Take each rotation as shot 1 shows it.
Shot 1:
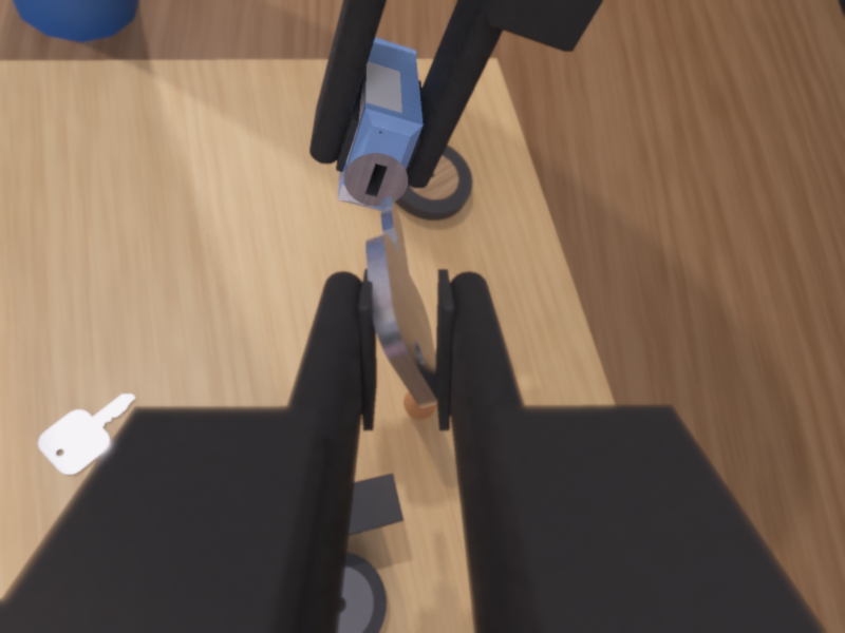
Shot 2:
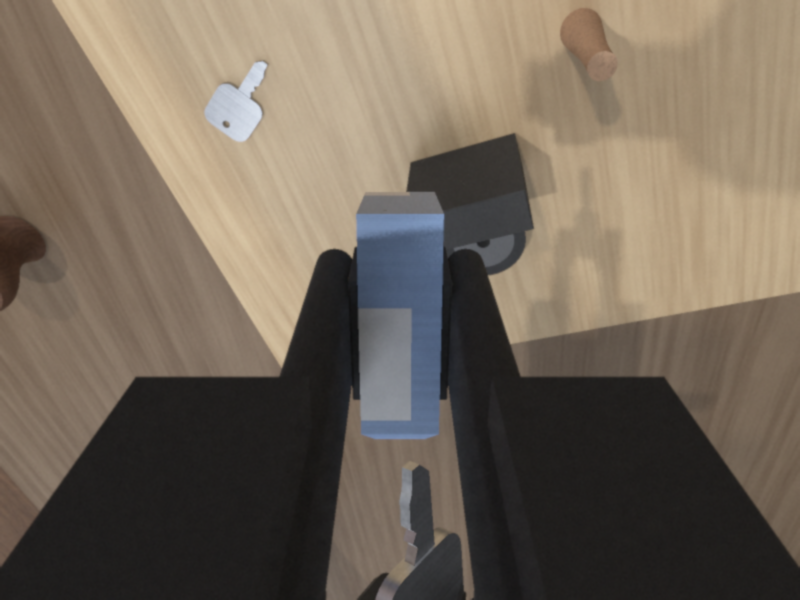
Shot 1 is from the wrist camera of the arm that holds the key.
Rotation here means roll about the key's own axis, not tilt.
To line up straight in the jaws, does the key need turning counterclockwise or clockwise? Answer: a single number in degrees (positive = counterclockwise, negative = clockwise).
-19.8
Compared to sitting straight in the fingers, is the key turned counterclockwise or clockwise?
counterclockwise
